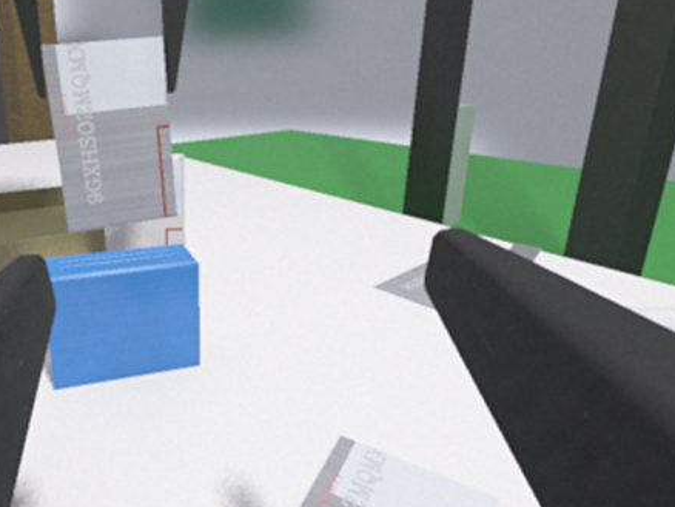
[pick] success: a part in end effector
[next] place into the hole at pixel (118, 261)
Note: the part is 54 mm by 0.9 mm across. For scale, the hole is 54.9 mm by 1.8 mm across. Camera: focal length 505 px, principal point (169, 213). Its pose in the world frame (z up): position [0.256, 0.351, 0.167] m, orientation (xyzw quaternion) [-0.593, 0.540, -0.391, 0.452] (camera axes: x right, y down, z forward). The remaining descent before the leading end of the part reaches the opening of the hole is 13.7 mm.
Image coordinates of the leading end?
(124, 224)

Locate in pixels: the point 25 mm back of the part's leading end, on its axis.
(118, 174)

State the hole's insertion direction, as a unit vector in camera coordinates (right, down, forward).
[0.02, 0.96, 0.29]

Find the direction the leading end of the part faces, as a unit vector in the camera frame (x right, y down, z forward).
[0.08, 0.95, 0.30]

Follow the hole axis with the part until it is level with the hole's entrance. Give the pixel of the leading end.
(125, 250)

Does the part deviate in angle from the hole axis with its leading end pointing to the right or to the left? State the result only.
right

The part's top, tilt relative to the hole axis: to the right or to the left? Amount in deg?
left, 3°

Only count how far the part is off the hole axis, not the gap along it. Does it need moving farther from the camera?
No.

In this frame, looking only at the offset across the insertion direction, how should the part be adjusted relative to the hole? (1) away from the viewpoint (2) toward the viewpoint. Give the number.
2

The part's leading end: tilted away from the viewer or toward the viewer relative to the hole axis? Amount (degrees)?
away, 1°

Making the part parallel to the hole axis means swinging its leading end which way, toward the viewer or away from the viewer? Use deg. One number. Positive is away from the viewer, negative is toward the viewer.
-1

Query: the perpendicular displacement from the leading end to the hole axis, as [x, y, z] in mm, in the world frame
[-15.1, 0.5, 0.0]

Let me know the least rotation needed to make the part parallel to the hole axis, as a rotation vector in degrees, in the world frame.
[3, 1, 0]
